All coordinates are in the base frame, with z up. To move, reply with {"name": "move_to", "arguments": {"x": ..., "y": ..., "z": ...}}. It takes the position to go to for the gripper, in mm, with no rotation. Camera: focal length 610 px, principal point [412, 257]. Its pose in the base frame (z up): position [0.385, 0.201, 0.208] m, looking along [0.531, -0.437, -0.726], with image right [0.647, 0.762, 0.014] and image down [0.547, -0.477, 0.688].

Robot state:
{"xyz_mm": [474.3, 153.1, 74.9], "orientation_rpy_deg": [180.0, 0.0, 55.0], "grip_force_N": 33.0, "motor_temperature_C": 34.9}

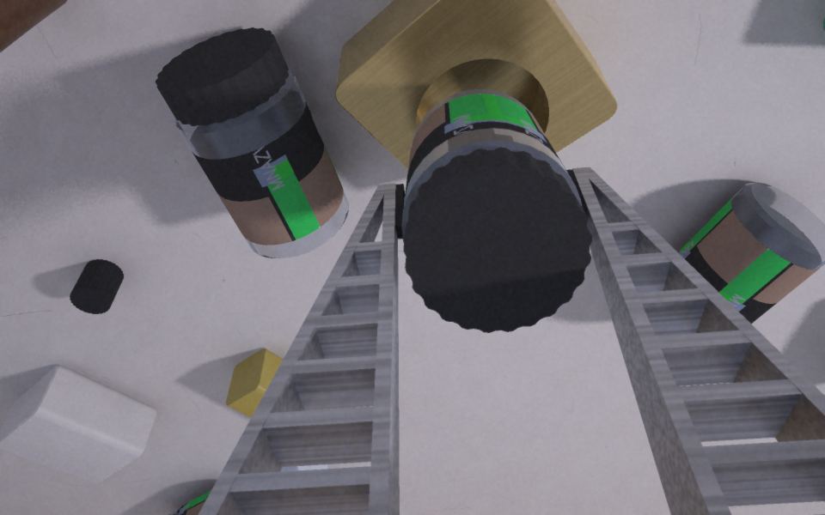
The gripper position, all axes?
[474.3, 153.1, 74.9]
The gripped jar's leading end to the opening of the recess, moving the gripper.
{"name": "move_to", "arguments": {"x": 472.6, "y": 158.1, "z": 61.9}}
